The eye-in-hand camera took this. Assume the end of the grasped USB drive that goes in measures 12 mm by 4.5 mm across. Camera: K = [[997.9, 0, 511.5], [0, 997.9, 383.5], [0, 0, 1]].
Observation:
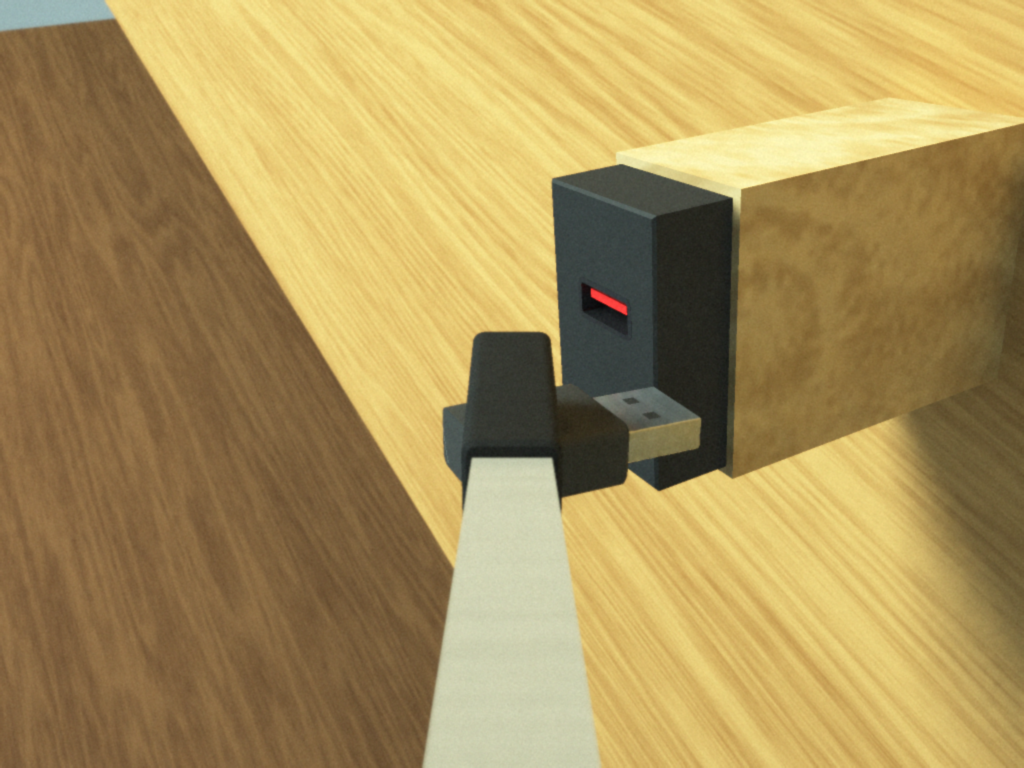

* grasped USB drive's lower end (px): [676, 416]
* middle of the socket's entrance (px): [604, 308]
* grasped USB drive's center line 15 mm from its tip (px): [578, 435]
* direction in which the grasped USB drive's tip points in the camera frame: [0.91, -0.16, 0.38]
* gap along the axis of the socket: 1.6 mm
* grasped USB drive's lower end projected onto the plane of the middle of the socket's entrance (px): [685, 413]
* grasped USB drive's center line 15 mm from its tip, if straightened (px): [583, 447]
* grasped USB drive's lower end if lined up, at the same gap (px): [595, 310]

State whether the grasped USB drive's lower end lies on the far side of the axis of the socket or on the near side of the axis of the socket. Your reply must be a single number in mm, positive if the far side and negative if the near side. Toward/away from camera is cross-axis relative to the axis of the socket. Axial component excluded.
-13.0

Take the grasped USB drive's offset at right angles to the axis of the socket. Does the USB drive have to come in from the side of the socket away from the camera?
No

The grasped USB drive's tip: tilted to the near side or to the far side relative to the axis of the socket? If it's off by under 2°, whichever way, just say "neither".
neither

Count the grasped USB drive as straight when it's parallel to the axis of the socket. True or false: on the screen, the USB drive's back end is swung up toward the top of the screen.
True

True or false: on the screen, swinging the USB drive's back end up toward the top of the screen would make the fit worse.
True

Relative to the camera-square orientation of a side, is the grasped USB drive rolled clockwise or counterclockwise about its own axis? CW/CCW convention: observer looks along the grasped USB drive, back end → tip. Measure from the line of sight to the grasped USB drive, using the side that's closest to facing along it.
clockwise
